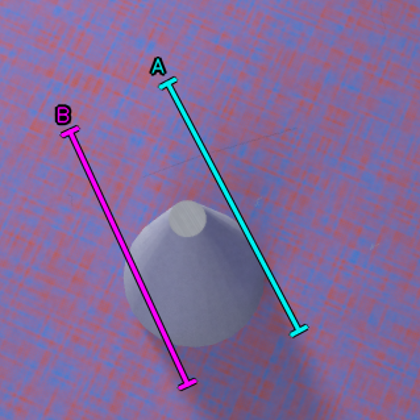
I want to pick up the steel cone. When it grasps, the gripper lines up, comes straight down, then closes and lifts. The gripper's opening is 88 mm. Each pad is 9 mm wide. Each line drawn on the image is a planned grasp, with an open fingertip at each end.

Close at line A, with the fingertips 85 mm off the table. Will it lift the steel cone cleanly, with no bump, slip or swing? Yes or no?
No
